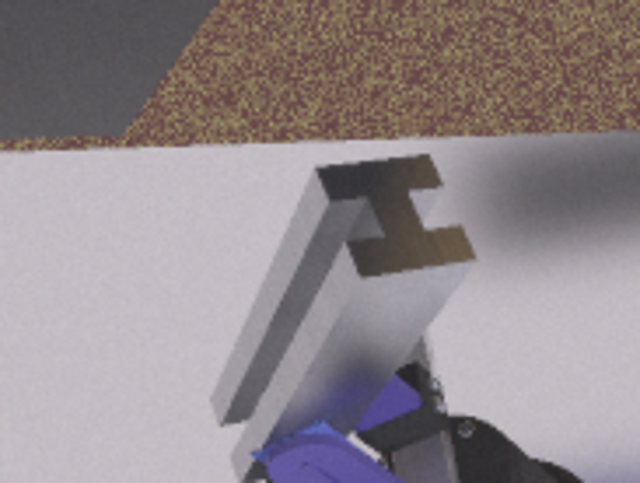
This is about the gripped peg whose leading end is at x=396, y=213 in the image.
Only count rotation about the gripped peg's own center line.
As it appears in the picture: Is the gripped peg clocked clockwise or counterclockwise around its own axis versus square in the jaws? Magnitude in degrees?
Counterclockwise, 16°
